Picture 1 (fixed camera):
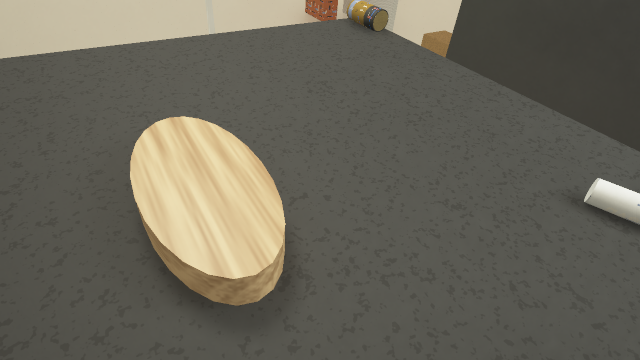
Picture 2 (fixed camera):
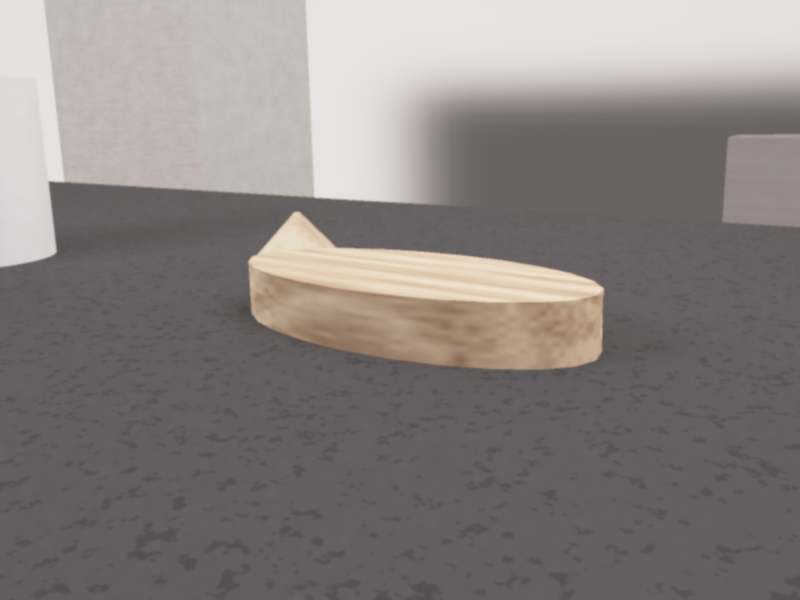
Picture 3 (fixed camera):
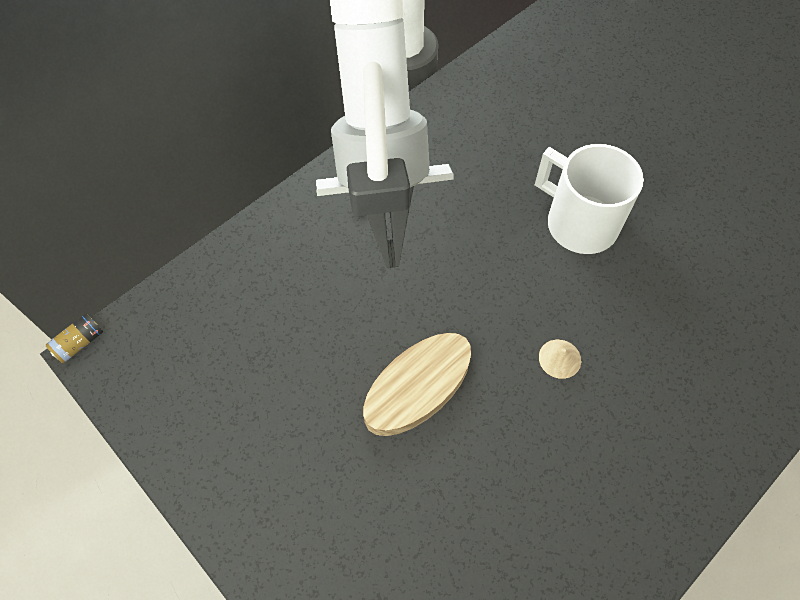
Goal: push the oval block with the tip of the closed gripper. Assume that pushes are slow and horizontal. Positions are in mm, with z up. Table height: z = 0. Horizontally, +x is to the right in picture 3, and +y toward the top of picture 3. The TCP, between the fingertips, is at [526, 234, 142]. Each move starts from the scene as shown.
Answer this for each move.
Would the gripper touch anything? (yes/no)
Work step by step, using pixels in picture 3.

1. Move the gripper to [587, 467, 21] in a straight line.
Path of the gripper's tip: [392, 265] to [446, 148]
Height above the table: 142 mm to 21 mm
Nothing is in the way.
Answer: no

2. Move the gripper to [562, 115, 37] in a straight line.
Path of the gripper's tip: [392, 265] to [432, 435]
Height above the table: 142 mm to 37 mm
Nothing is in the way.
Answer: no

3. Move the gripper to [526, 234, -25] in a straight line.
Path of the gripper's tip: [392, 265] to [395, 344]
Height above the table: 142 mm to -25 mm
After 140 mm, a finger hits the table at [394, 332].
Answer: yes

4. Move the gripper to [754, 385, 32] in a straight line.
Path of the gripper's tip: [392, 265] to [599, 198]
Height above the table: 142 mm to 32 mm
After 215 mm, a finger hits the mug at [565, 179].
Answer: yes

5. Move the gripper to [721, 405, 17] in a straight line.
Path of the gripper's tip: [392, 265] to [565, 192]
Height above the table: 142 mm to 17 mm
After 235 mm, a finger hits the mug at [552, 159].
Answer: yes
